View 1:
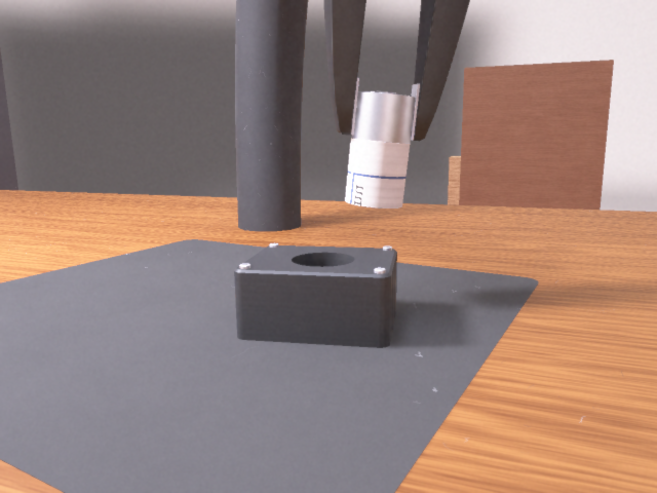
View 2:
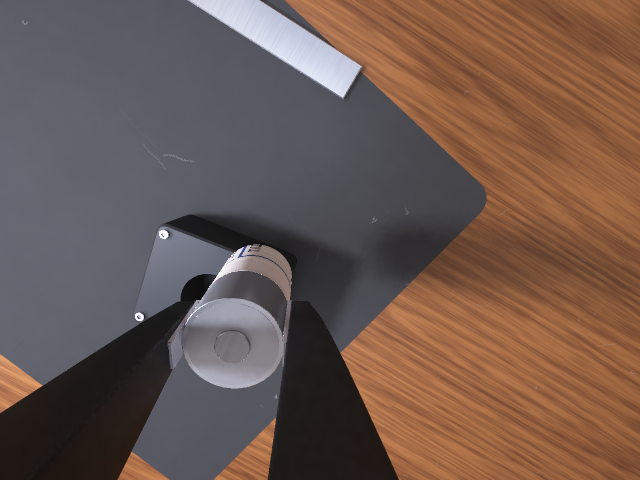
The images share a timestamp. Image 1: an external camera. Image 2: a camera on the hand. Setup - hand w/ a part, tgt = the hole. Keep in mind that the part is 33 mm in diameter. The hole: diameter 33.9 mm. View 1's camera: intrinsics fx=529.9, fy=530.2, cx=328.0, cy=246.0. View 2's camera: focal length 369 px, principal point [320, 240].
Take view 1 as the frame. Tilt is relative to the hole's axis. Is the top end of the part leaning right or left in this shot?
Right.

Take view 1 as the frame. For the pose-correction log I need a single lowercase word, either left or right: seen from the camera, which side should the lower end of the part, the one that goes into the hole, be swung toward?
right

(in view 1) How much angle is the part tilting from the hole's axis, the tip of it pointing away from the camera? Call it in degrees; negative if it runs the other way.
2

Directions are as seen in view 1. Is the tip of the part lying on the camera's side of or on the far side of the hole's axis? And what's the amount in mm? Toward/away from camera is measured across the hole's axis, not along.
Far side, 31.3 mm

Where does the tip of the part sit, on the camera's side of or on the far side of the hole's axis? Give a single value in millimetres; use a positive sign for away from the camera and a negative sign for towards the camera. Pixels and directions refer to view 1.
31.3

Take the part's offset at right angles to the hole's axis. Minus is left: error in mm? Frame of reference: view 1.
28.1 mm

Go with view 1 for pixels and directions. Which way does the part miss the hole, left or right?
right

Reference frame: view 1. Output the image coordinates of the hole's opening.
[323, 259]

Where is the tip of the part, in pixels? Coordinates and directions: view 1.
[373, 203]

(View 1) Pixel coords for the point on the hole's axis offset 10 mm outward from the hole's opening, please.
[322, 240]

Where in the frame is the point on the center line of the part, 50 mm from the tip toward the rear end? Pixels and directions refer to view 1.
[383, 115]

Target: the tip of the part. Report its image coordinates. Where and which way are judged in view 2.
[258, 277]

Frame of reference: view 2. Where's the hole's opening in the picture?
[209, 302]

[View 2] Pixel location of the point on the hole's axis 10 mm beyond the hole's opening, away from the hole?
[203, 309]

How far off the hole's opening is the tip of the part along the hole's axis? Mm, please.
25.5 mm

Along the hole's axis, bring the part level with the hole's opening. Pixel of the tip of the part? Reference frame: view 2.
[268, 262]

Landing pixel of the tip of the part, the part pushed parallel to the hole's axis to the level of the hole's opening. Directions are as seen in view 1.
[373, 247]

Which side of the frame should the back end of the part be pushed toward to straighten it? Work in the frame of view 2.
Left

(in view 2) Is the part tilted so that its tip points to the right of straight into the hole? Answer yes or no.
no
